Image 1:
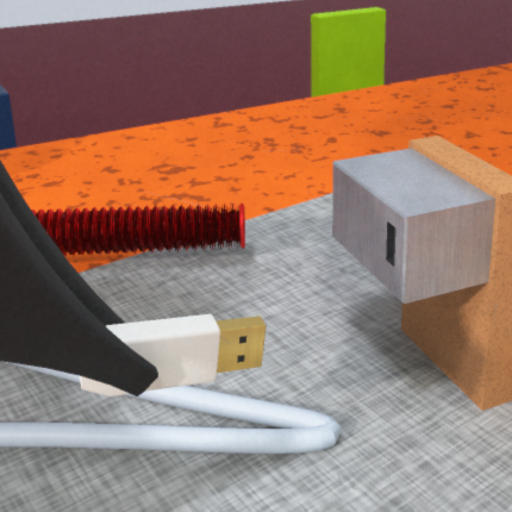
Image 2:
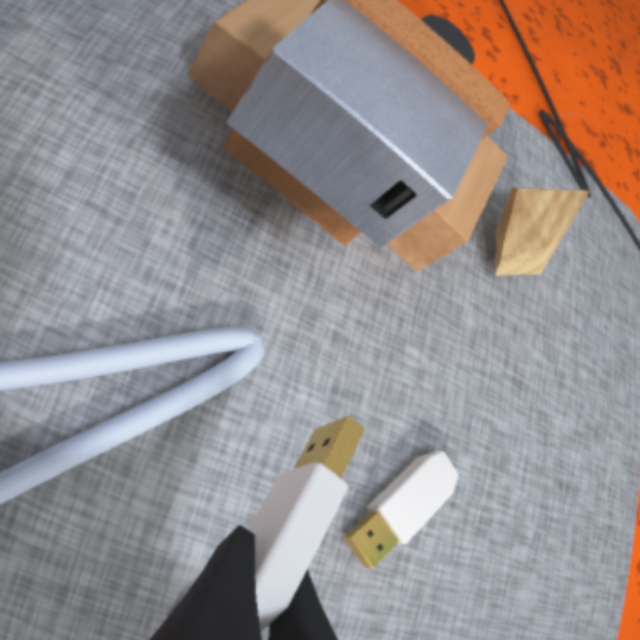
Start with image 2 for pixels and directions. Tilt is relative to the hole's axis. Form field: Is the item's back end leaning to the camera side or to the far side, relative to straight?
The back end leans 7° to the camera side.
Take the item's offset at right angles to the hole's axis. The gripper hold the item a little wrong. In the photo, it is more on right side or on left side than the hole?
Right side
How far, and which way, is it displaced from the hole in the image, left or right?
13 mm right
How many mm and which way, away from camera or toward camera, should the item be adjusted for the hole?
14 mm toward the camera.
